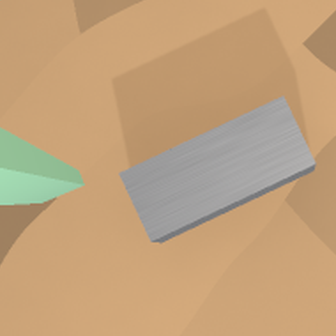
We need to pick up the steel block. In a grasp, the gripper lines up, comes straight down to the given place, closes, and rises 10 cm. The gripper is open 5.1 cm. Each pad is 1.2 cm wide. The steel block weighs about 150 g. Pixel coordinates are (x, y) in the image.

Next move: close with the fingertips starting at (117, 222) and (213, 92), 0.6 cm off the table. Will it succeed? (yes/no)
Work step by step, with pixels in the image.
Way in: clear.
The fingers overlap it by 0.9 cm from their tips.
They only catch its edge, so the first finger pushes it aside.
Answer: no
